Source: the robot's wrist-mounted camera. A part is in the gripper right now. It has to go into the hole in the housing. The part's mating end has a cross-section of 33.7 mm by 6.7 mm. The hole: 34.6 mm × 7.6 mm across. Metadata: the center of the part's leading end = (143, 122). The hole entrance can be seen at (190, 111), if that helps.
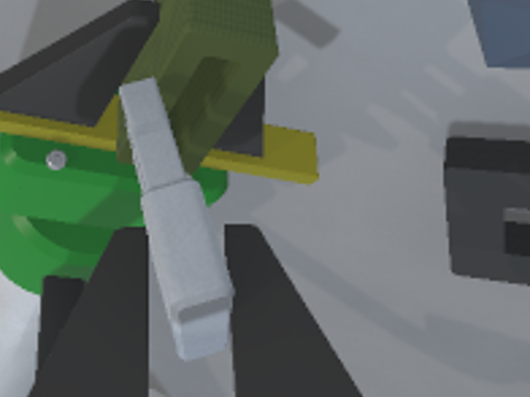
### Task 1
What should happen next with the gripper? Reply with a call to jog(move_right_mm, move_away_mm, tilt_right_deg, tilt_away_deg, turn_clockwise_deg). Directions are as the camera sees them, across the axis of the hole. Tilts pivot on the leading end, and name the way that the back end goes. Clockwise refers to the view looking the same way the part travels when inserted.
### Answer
jog(9.3, 0.5, -15, -6, 23)

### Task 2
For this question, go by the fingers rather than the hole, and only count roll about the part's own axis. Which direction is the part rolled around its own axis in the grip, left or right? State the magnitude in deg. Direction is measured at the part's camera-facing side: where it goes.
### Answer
left, 1°
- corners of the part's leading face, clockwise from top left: (118, 86), (154, 76), (164, 151), (133, 160)
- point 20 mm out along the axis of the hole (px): (194, 203)
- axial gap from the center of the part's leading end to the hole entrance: 3 mm
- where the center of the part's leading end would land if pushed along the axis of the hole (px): (143, 111)
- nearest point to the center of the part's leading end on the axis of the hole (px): (190, 122)
